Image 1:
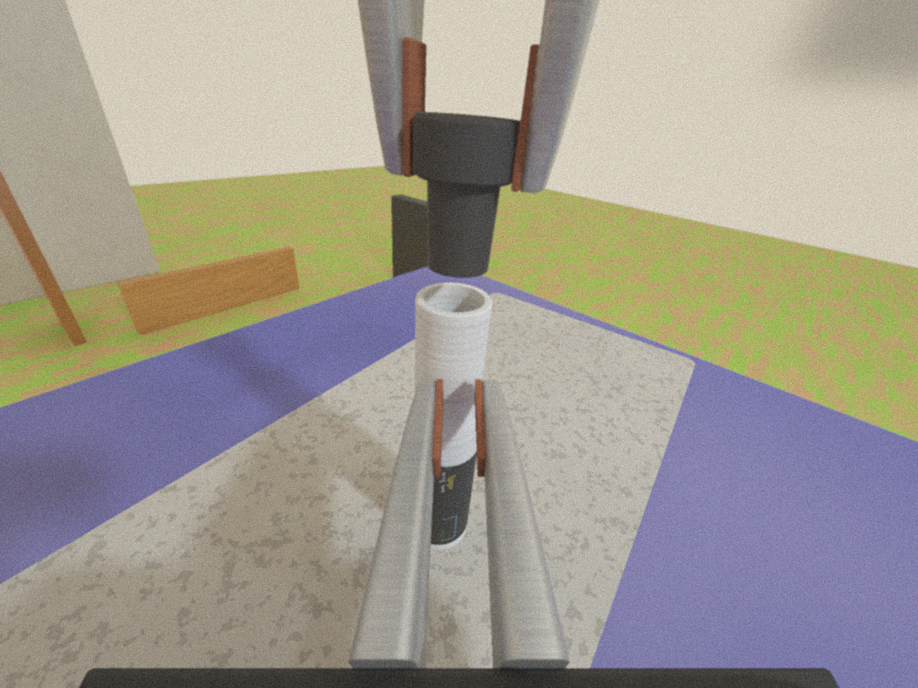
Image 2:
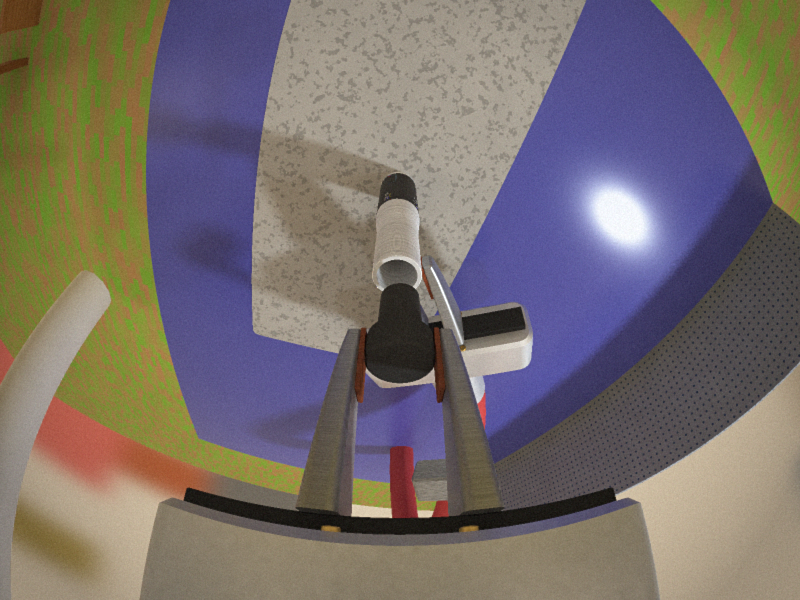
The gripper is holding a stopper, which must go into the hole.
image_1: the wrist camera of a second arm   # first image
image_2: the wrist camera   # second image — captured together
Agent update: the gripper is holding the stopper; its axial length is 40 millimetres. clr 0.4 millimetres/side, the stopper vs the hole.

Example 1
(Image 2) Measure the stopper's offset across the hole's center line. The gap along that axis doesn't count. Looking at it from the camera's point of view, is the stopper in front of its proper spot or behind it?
behind

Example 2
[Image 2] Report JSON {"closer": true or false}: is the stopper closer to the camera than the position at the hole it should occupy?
{"closer": false}

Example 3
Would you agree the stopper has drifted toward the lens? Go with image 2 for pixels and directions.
No

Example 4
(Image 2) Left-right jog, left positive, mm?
2 mm
